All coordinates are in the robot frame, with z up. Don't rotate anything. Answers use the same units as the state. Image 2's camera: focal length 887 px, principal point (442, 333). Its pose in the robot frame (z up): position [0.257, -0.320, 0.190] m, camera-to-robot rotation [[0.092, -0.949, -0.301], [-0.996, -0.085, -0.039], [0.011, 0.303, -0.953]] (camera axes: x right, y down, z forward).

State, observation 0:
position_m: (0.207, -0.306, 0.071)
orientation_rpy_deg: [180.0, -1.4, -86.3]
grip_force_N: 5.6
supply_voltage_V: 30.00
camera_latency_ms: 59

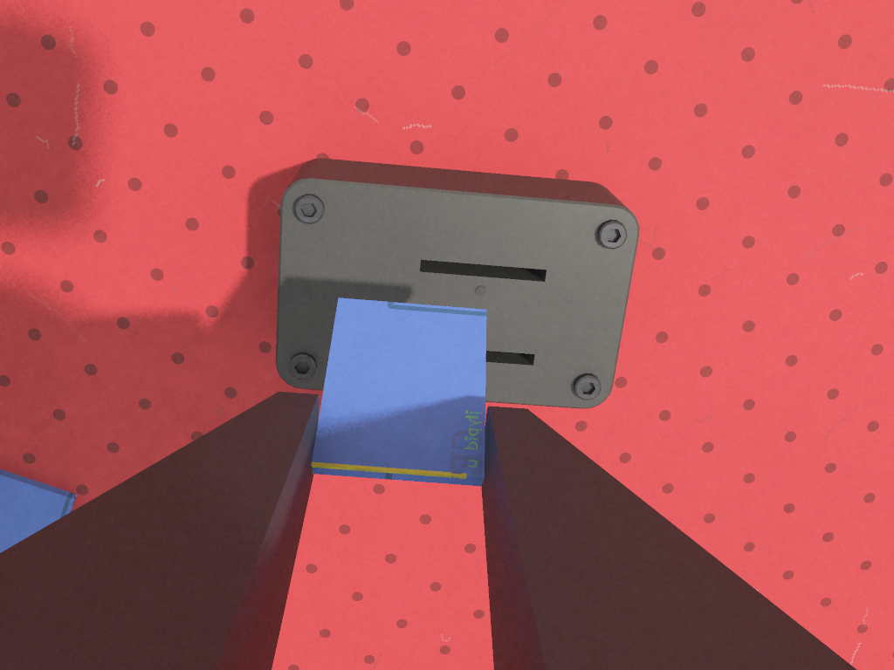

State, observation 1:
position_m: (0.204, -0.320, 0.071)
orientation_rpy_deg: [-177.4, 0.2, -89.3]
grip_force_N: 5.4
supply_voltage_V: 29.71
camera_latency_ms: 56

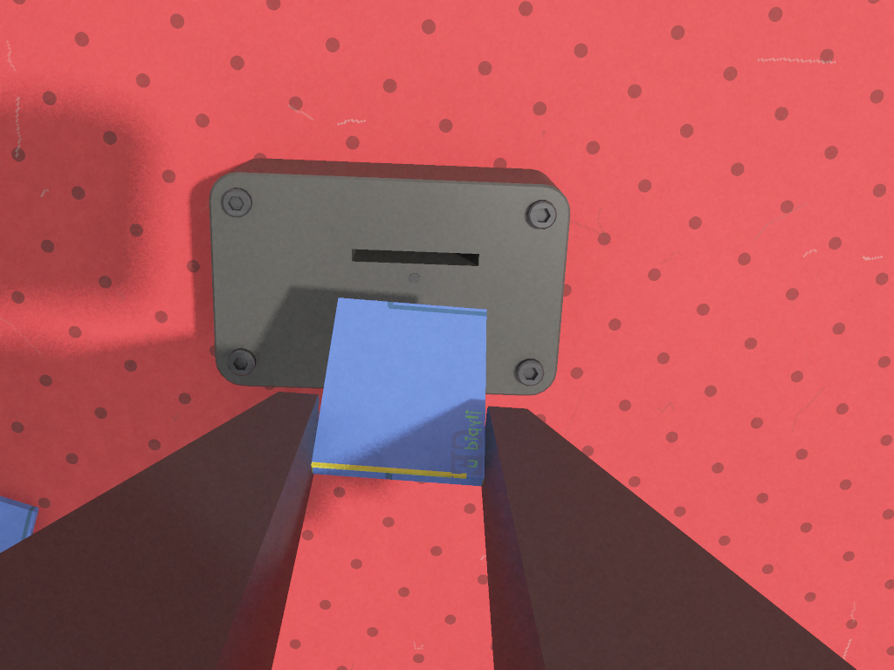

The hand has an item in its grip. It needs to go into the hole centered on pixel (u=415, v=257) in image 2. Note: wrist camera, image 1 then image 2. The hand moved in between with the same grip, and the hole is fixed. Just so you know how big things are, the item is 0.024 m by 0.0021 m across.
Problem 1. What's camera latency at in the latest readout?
56 ms
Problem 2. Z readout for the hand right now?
0.071
